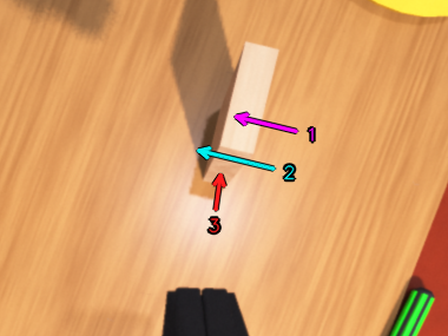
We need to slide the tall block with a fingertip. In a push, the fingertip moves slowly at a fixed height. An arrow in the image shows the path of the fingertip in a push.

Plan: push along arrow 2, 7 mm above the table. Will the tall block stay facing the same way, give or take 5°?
No.
